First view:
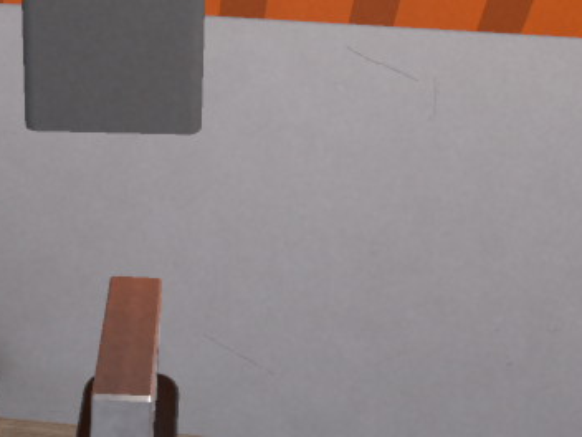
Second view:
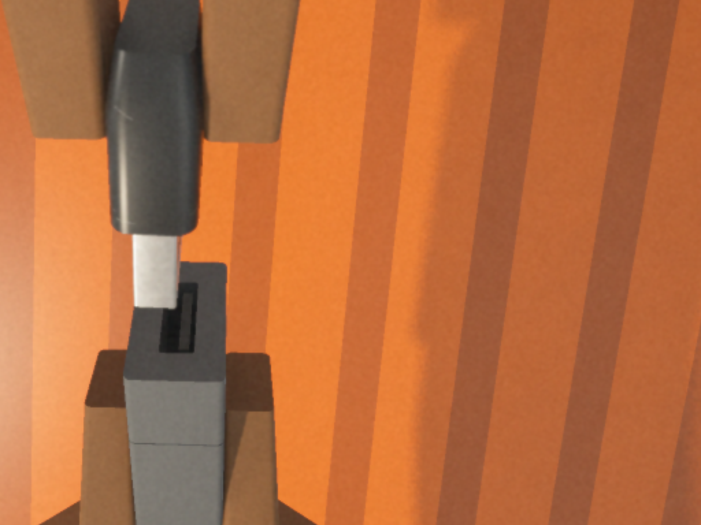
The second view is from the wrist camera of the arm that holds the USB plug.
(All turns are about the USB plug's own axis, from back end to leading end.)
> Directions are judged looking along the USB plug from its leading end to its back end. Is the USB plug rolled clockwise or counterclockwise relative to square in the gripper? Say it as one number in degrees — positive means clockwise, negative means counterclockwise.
0

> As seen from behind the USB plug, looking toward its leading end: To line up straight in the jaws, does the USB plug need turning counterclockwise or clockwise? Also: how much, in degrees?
0°
